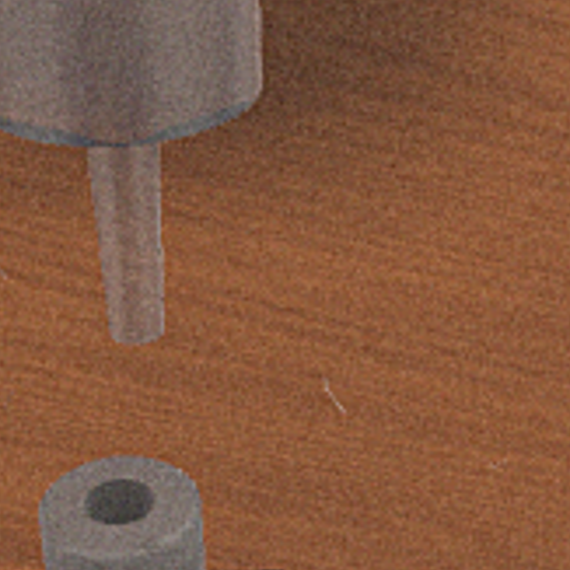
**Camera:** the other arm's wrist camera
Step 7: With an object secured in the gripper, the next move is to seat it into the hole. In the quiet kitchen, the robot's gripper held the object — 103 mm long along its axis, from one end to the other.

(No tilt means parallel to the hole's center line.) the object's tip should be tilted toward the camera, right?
no

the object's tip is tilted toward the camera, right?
yes

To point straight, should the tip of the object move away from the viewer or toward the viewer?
away

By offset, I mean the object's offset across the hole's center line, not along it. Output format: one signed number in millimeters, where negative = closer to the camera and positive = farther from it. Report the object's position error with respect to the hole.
6

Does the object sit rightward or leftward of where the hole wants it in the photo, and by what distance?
Rightward, 2 mm
